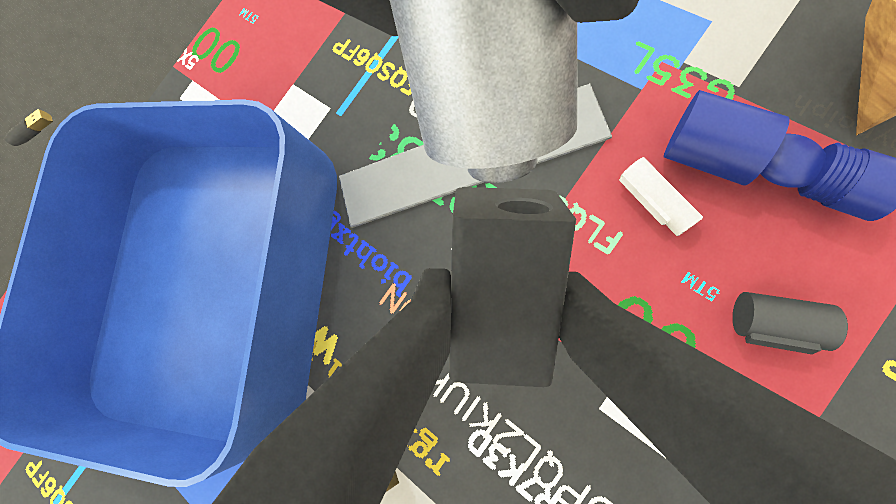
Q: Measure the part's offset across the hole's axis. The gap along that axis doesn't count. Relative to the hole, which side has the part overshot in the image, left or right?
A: Left
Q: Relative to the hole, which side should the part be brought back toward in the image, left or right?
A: Right
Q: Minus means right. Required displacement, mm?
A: -5.4 mm
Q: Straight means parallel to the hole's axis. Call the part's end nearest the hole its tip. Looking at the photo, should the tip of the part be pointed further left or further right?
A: It should be pointed further left.
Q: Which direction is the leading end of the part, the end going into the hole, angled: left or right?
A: right
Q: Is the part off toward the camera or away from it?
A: toward
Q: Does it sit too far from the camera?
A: No.
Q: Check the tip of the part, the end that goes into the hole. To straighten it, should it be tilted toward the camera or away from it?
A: Toward the camera
